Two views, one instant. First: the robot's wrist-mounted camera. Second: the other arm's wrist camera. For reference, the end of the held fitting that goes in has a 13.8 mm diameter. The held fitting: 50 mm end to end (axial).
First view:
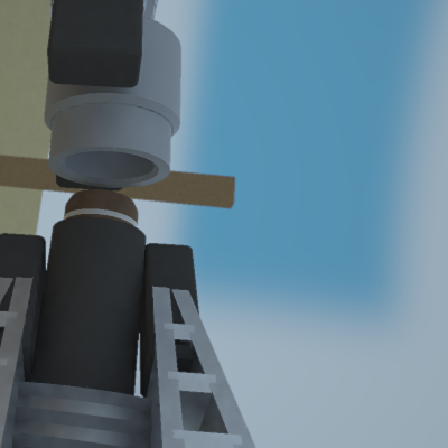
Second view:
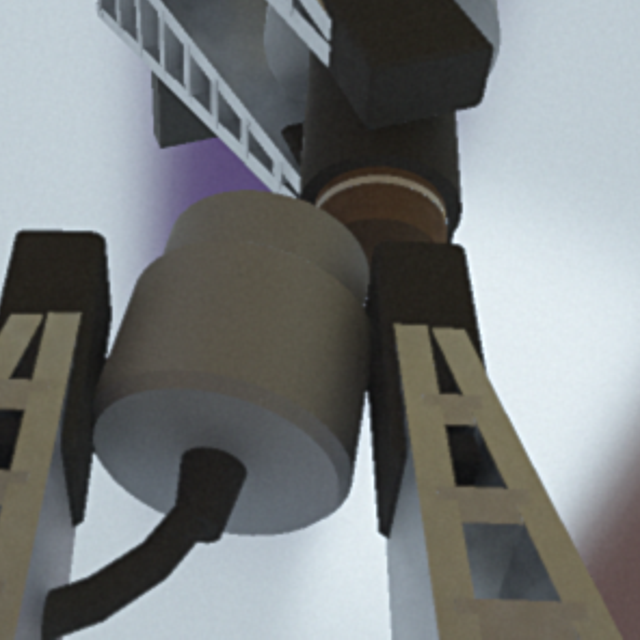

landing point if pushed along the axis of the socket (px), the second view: (375, 279)
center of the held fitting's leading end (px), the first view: (102, 202)
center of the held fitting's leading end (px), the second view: (379, 257)
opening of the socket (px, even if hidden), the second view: (267, 264)
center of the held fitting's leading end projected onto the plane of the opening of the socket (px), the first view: (103, 188)
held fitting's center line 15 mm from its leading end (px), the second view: (379, 154)
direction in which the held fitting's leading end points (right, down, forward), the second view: [-0.10, 0.69, -0.72]
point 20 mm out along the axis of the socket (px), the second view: (300, 137)
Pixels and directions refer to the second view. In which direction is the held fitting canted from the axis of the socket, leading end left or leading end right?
right
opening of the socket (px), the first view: (108, 169)
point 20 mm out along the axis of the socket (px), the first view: (102, 286)
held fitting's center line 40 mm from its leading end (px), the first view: (77, 432)
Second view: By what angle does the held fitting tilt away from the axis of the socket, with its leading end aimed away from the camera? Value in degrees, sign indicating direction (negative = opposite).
2
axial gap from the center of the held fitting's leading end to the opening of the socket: 2.9 mm
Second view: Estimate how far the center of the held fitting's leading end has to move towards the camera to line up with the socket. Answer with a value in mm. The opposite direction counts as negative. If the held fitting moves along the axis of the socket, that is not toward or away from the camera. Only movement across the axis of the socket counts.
-1.4
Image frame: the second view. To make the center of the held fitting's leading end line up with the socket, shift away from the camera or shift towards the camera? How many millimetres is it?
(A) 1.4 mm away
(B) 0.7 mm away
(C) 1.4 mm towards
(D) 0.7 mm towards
A
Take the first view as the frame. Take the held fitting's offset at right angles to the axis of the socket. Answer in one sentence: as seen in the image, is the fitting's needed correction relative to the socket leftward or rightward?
Its needed correction is rightward.
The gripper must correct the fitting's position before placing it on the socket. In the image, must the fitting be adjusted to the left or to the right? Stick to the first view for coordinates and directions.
To the right
